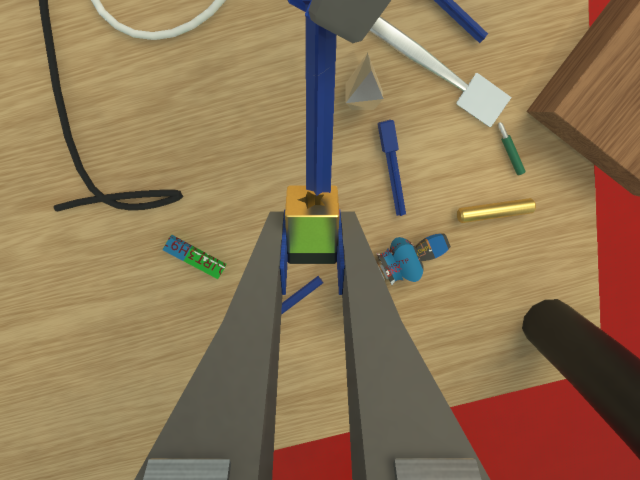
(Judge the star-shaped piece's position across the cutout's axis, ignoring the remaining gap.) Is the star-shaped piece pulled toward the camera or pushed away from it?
pushed

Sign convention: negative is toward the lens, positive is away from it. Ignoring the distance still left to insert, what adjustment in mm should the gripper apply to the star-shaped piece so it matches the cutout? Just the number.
-2.2

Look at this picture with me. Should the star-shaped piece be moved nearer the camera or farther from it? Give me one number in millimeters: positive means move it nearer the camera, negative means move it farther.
+2.2 mm

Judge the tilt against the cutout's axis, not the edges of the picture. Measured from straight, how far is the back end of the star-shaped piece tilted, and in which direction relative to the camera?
6°, away from the camera

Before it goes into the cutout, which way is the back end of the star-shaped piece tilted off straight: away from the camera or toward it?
The back end is tilted 6° away from the camera.

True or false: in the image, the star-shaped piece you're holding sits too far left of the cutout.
False

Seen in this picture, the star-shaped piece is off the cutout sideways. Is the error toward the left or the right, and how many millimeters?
Toward the right, 2.6 mm
